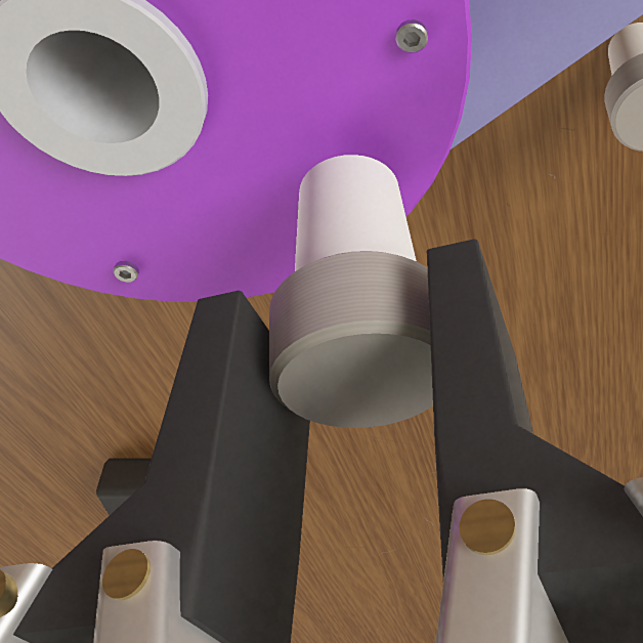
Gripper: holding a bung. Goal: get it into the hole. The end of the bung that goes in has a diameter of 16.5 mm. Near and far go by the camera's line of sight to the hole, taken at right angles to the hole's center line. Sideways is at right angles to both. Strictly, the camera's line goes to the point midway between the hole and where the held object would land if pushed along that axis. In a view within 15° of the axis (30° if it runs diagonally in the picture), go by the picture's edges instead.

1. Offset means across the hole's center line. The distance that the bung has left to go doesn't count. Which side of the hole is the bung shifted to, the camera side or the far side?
The far side, 1.9 mm.

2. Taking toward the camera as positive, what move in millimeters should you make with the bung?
1.9 mm

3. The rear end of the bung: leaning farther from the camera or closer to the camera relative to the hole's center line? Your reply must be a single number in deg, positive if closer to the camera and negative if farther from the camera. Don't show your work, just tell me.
-2

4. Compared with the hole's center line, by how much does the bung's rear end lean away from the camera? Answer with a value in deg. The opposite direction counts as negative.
2
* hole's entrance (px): (93, 90)
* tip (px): (349, 192)
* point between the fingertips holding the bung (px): (363, 329)
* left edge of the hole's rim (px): (26, 69)
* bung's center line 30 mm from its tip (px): (364, 364)
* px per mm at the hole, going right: 8.0
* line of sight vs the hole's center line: 38°
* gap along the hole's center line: 2.7 mm
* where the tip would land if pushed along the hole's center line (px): (350, 180)
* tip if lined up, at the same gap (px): (88, 101)
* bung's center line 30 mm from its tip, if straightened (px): (334, 353)
